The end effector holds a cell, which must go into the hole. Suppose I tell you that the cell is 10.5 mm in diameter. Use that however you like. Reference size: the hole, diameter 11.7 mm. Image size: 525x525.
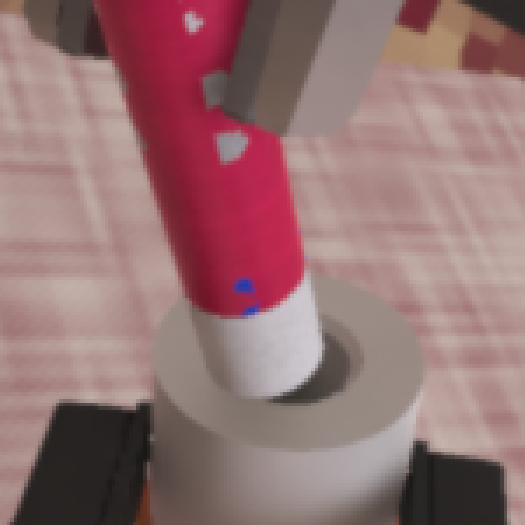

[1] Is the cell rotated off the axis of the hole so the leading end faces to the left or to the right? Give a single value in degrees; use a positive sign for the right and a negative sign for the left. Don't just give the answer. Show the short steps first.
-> Leading end at [265, 354]
30 mm back along its center line: [196, 84]
If it were straight, that would be at [290, 52]
The difference has a component of 89.8 px to the left
At about 13.76 px/mm, that's 89.8 / 13.76 = 6.5 mm
Its back end leans asin(6.5 / 30) = 13° that way, so its leading end points to the right
=> 13

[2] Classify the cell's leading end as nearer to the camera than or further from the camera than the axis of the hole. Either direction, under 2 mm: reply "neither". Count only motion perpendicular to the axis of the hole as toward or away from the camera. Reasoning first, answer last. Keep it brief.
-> Leading end at [265, 354], hole at [290, 353]
Gap along the axis ≈ 3.9 mm
Pushed straight in, it lands at [262, 386]
Its miss has a component of 36.1 px nearer to the camera
Scale that way ≈ 7.26 px/mm
Offset = 36.1 / 7.26 = 5.0 mm
=> nearer

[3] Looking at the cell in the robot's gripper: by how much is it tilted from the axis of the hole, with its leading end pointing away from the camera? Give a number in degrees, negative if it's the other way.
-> 8

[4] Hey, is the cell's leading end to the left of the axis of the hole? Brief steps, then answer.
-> Leading end at [265, 354], hole at [290, 353]
Gap along the axis ≈ 3.9 mm
Pushed straight in, it lands at [262, 386]
Its miss has a component of 24.5 px to the left
Scale that way ≈ 10.85 px/mm
Offset = 24.5 / 10.85 = 2.3 mm
=> yes
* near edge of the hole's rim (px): [286, 395]
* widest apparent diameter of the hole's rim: 125 px
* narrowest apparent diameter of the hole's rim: 82 px
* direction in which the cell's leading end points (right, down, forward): [0.11, 0.65, 0.75]
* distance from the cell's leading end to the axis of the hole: 5.5 mm
